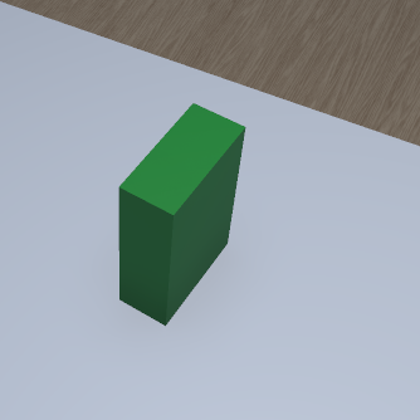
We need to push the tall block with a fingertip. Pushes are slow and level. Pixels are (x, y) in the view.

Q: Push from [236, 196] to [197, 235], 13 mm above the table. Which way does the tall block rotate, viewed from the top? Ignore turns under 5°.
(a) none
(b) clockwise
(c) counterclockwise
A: a
